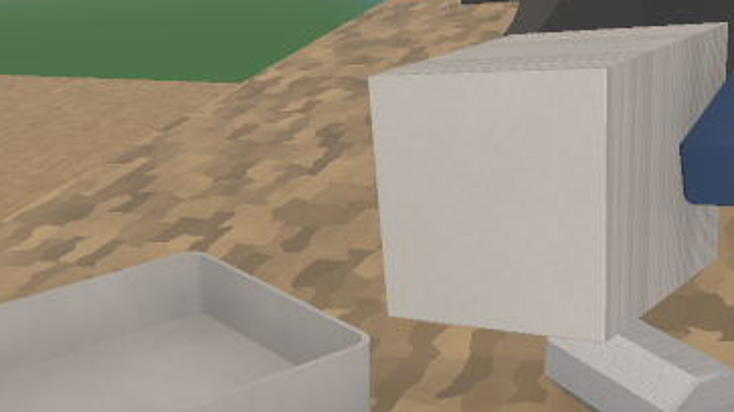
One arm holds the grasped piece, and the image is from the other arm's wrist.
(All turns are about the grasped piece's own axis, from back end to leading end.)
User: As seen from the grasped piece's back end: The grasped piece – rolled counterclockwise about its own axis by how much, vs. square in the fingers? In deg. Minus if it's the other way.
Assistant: 0
